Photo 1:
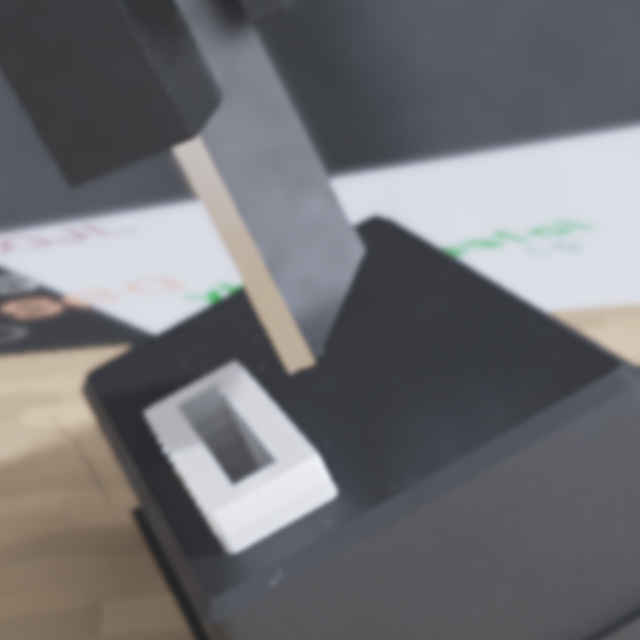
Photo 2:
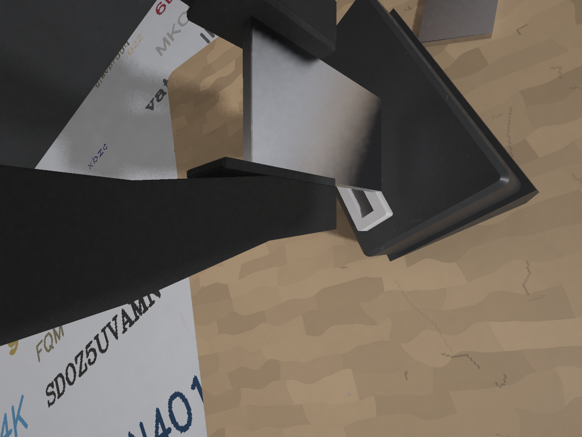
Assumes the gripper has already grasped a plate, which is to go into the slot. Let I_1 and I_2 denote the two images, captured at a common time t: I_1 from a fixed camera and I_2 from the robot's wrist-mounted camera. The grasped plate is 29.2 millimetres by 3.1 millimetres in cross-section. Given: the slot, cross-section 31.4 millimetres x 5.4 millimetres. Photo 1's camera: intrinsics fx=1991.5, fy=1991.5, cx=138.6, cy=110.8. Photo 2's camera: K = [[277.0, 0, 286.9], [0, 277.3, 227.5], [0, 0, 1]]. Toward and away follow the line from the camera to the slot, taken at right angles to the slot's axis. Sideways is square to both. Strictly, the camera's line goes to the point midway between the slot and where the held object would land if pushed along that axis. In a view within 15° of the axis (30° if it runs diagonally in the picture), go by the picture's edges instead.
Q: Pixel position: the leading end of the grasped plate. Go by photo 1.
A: (329,309)

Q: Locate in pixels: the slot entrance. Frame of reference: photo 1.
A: (223,431)

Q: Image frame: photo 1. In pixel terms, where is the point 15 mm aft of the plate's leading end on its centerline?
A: (270,191)

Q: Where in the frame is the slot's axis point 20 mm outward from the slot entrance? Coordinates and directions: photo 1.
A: (141,276)

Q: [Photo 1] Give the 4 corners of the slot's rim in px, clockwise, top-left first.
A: (175,405), (215,383), (278,461), (232,487)

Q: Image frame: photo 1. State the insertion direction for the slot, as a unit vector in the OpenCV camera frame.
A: [0.45, 0.87, 0.19]

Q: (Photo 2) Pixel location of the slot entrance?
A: (349,178)

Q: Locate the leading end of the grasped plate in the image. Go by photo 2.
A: (377,146)

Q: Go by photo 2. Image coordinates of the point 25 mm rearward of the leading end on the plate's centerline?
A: (328,127)

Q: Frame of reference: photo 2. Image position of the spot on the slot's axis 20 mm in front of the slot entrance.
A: (314,171)

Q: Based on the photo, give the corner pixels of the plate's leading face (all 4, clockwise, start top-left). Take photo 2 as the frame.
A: (372,102), (381,99), (381,191), (372,192)

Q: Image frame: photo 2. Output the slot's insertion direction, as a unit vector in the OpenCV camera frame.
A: [0.73, 0.00, 0.69]

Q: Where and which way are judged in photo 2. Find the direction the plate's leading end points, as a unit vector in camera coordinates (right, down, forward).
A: [0.73, 0.00, 0.69]

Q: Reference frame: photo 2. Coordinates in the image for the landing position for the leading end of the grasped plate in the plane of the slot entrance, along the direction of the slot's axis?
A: (386,150)

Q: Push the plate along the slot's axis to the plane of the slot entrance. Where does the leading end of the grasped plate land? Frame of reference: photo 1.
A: (355,359)

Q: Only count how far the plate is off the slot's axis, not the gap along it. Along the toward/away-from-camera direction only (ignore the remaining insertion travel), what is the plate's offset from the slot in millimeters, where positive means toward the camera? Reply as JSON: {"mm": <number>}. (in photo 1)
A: {"mm": -1.0}

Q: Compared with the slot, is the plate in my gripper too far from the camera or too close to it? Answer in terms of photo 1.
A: It's too far from the camera.

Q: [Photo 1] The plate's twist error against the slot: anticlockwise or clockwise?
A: The twist error is clockwise.
